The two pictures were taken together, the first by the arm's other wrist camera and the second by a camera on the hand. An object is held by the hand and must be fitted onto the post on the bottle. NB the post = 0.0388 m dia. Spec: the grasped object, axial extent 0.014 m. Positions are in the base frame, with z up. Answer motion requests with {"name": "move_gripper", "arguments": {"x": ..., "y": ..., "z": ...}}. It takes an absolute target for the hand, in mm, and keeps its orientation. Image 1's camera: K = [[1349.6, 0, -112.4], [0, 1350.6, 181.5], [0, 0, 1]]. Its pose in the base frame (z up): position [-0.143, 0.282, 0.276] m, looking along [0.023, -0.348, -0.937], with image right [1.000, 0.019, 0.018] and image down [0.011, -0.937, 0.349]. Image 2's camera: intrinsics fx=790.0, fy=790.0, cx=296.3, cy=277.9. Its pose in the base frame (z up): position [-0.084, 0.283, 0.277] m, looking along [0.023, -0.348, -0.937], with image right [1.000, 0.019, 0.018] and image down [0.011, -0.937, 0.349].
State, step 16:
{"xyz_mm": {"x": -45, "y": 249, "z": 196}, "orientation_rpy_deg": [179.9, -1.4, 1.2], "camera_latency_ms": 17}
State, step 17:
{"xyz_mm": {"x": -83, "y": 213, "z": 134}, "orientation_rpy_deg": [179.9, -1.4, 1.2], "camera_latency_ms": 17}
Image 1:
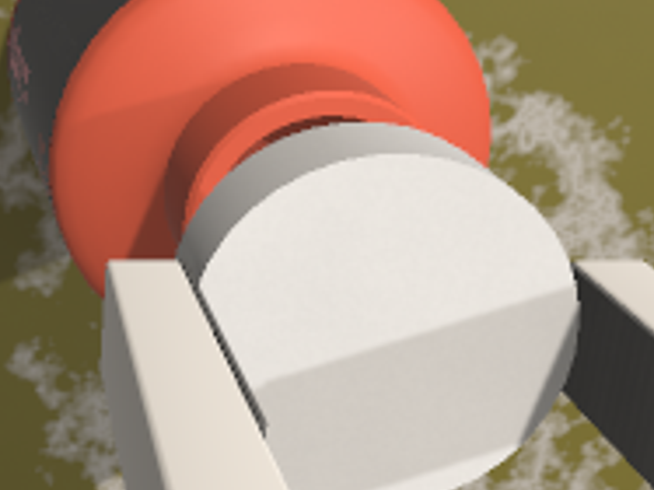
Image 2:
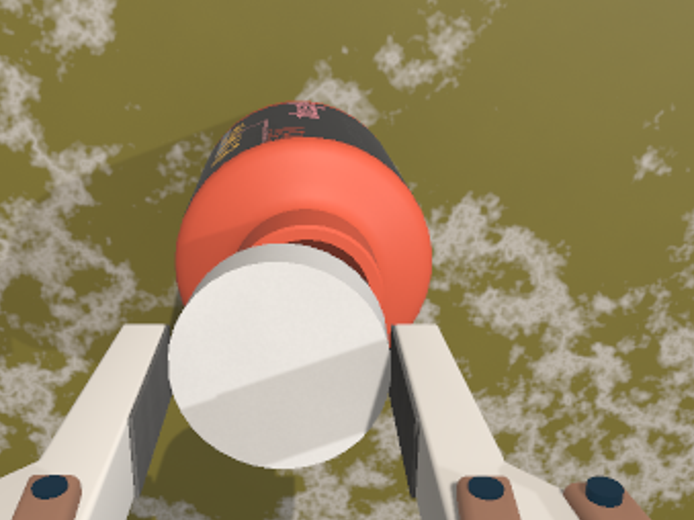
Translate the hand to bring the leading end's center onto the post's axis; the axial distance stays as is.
{"name": "move_gripper", "arguments": {"x": -77, "y": 211, "z": 134}}
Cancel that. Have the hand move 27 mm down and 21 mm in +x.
{"name": "move_gripper", "arguments": {"x": -62, "y": 213, "z": 107}}
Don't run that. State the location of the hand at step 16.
{"x": -45, "y": 249, "z": 196}
